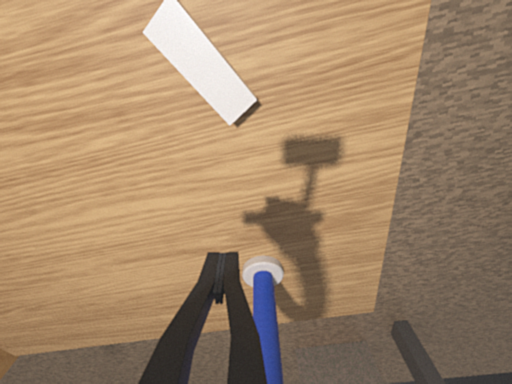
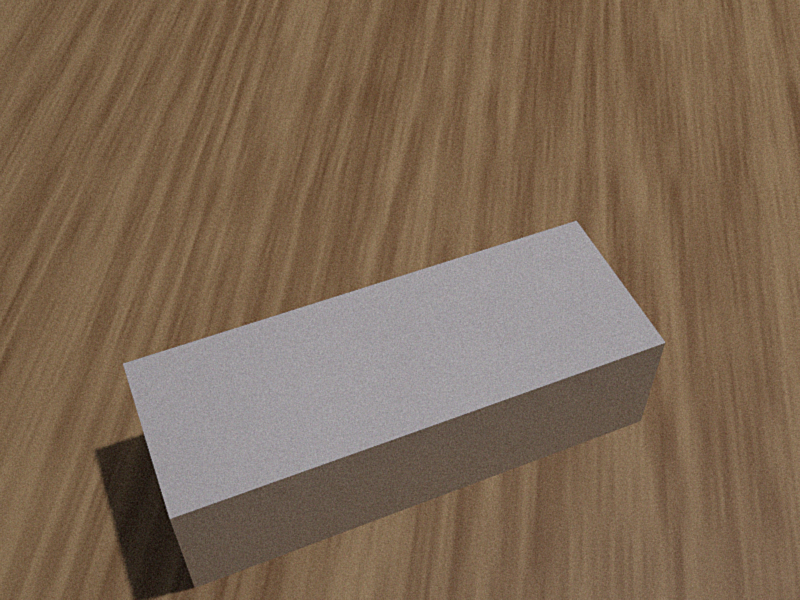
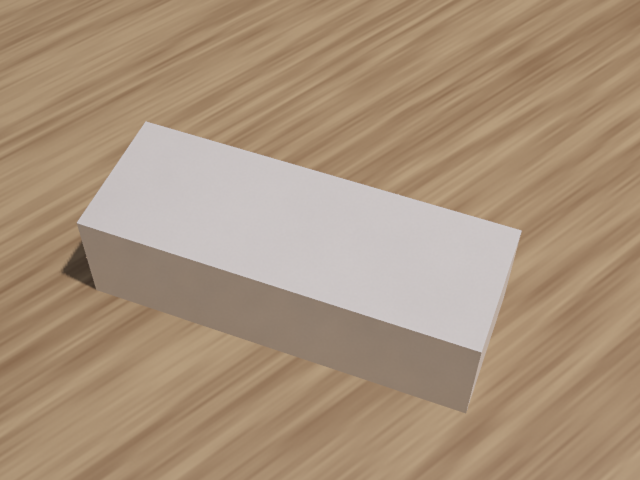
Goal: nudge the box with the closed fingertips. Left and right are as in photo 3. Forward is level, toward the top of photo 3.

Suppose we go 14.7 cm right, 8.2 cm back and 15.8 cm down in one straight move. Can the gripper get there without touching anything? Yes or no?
Yes
